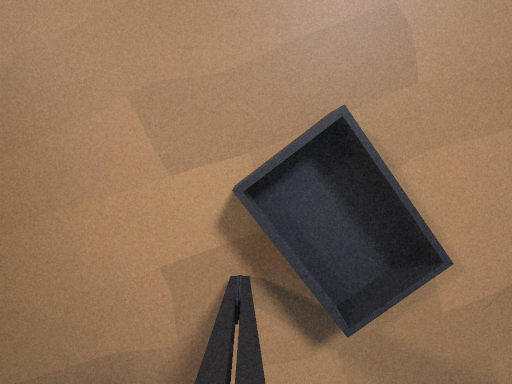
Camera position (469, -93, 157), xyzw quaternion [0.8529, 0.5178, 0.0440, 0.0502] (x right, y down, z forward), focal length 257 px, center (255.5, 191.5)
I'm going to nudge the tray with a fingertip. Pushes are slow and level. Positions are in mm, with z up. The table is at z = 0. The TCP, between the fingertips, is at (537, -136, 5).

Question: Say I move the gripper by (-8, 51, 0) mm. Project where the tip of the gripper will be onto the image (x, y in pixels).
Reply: (307, 238)

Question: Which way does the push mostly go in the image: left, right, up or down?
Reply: right

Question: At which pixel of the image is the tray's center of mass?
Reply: (336, 221)

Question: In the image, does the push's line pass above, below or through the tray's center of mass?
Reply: Through it

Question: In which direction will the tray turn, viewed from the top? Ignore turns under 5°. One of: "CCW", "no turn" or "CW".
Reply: no turn

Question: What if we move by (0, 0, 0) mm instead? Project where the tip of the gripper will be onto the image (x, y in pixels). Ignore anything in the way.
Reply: (239, 285)

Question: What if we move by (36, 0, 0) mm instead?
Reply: (266, 332)

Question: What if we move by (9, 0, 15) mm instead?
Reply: (246, 310)
